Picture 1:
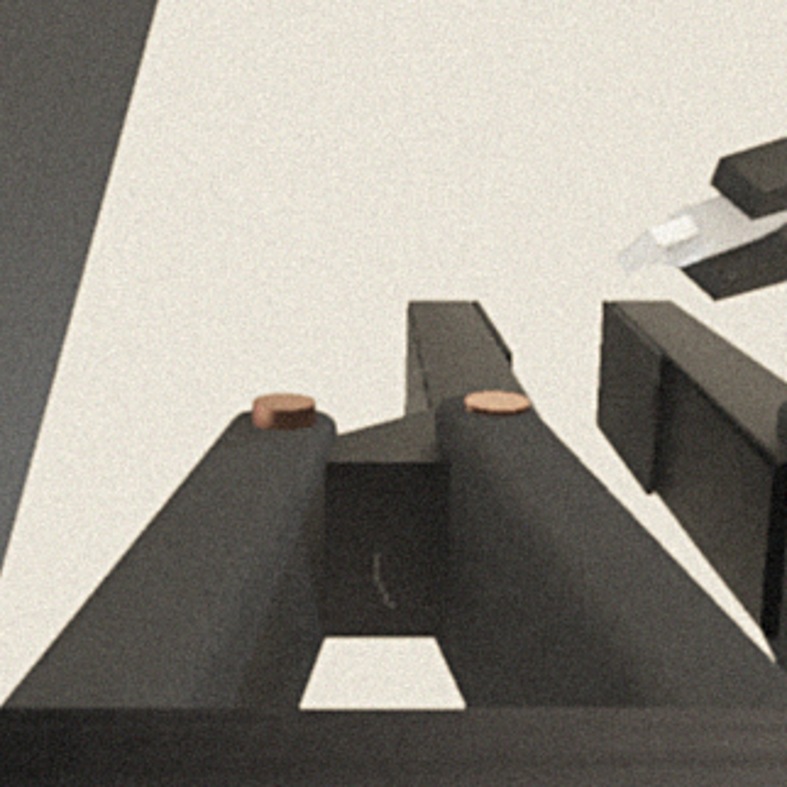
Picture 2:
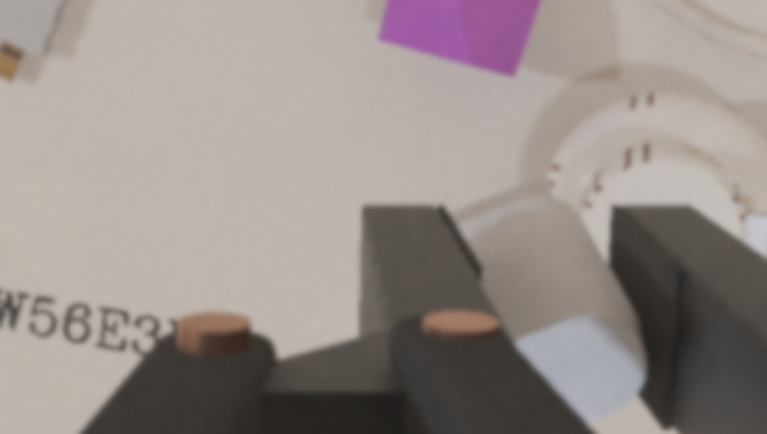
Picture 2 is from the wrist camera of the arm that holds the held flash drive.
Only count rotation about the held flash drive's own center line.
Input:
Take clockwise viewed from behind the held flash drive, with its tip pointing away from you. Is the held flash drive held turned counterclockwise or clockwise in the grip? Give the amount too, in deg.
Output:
counterclockwise, 24.0 degrees
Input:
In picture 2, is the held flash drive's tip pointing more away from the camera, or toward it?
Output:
away
